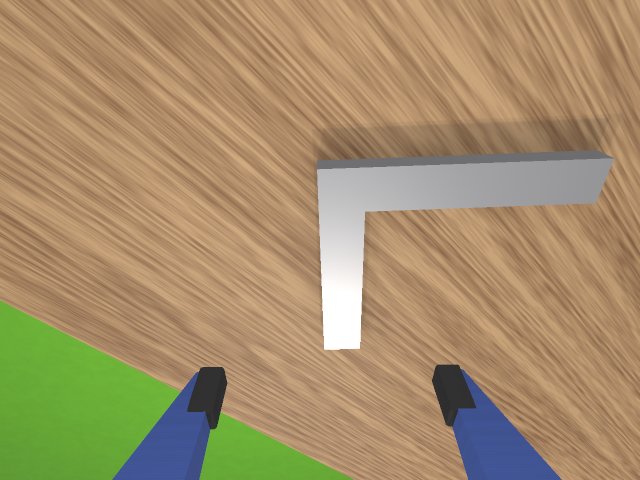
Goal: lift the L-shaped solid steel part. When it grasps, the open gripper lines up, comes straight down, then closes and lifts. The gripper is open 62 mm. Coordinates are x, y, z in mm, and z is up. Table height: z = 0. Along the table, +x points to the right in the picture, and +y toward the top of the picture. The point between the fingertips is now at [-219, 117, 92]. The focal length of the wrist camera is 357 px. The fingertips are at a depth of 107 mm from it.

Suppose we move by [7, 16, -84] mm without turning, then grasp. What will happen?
A finger hits the L-shaped solid steel part on the way in.
